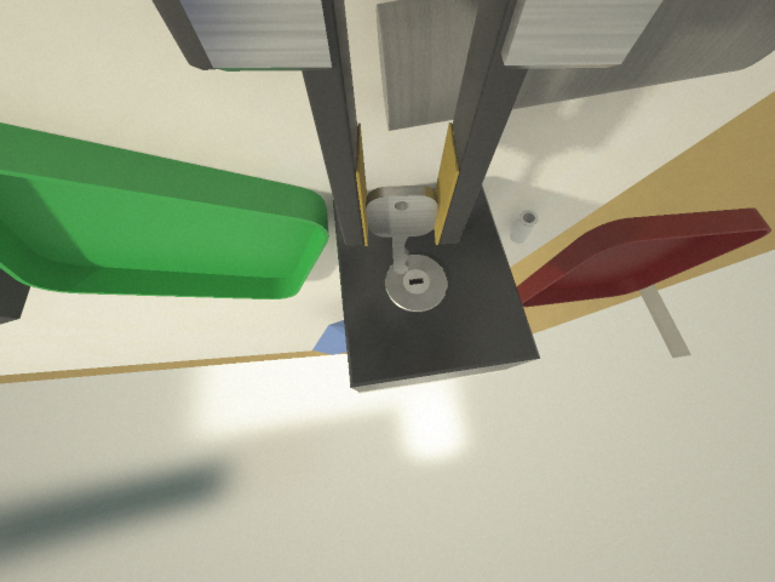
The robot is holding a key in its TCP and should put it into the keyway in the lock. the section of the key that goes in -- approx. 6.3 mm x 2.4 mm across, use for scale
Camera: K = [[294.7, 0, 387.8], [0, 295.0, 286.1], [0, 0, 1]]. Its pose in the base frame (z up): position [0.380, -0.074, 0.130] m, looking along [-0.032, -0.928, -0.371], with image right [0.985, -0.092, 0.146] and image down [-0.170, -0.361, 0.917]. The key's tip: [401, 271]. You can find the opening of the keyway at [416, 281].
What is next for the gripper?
Swing the key's back end 2.5° to the right, pivoting on its leading end. Roll it 7.5° anticlockwise, as seen from its back end. Move the key 7 mm to the right and 2 mm further from the camera. Then push it straight in.
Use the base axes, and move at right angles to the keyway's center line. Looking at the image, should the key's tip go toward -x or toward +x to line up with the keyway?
+x
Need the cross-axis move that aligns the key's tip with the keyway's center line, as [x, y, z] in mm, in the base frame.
[7.4, -0.7, 0.7]
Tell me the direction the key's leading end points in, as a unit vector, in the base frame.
[-0.05, -1.00, 0.00]
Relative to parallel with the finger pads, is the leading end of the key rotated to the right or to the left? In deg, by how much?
Right, 2.4°
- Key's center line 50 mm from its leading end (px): [401, 193]
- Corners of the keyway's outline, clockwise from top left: [408, 279], [422, 277], [423, 283], [409, 285]
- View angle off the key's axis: 24.5°
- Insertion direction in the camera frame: [-0.01, 0.38, 0.93]
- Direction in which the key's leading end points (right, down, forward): [0.04, 0.37, 0.93]
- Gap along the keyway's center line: 12 mm
